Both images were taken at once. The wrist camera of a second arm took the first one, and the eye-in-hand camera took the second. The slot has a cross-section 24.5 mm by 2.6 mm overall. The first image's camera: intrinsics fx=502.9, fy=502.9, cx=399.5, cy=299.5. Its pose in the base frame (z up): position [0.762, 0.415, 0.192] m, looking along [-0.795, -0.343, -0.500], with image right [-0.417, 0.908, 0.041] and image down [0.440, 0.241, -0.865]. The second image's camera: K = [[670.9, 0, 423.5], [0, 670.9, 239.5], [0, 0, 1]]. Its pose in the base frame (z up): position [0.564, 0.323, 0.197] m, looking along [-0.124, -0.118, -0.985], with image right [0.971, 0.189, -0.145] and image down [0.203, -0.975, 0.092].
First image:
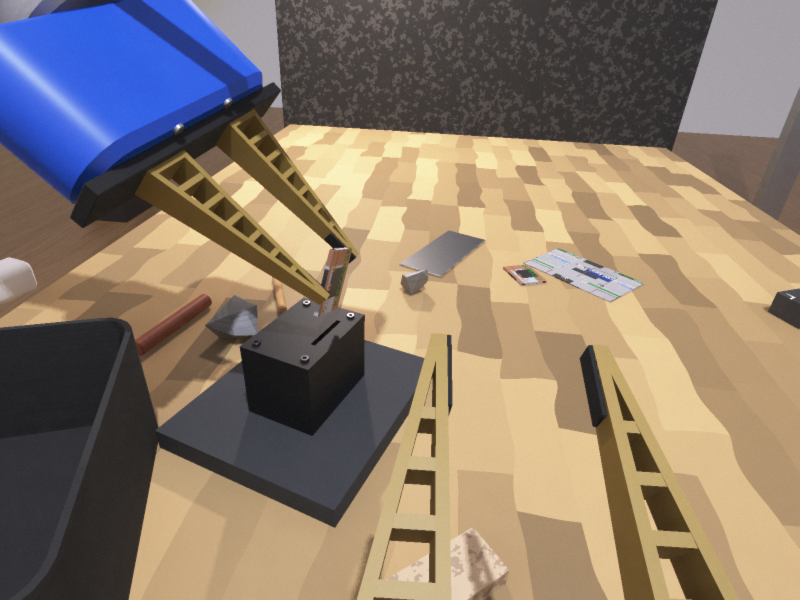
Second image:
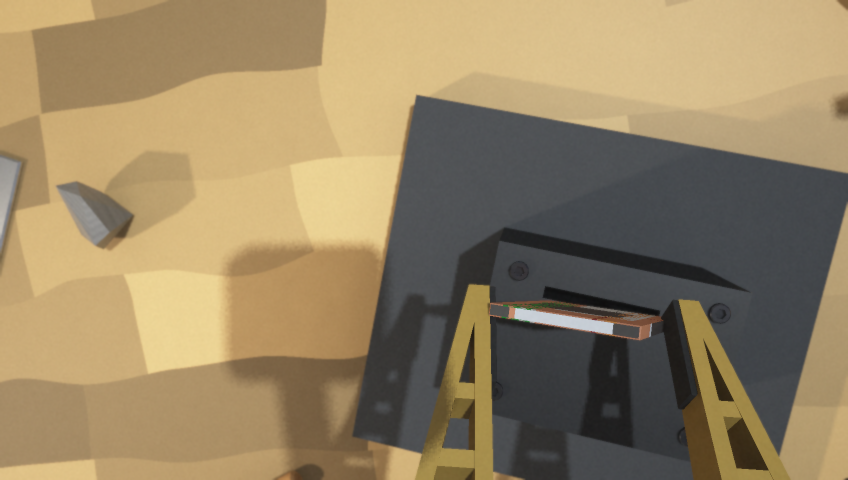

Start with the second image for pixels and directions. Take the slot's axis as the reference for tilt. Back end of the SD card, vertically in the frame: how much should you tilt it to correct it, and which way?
9°, down
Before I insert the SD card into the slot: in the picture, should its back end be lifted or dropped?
Dropped
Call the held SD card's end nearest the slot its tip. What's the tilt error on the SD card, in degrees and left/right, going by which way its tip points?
20° right
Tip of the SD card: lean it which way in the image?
Left
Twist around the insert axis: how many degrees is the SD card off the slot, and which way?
6°, counterclockwise
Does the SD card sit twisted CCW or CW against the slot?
It sits twisted 6° CCW.
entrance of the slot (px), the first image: [326, 332]
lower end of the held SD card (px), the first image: [325, 312]
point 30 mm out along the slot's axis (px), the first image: [324, 278]
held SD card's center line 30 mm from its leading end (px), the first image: [340, 252]
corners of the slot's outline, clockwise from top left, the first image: [310, 344], [336, 320], [341, 321], [314, 345]
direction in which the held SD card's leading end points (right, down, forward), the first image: [-0.26, 0.94, 0.21]
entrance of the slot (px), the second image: [600, 304]
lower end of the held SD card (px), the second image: [607, 314]
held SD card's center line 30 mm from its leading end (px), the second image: [564, 320]
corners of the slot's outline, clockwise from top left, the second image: [545, 286], [660, 310], [657, 322], [542, 297]
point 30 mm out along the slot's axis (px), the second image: [621, 336]
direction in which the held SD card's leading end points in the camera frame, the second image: [0.47, 0.07, 0.88]
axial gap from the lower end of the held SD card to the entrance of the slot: 11.8 mm
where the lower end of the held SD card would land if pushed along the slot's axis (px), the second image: [600, 303]
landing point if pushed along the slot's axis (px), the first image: [326, 332]
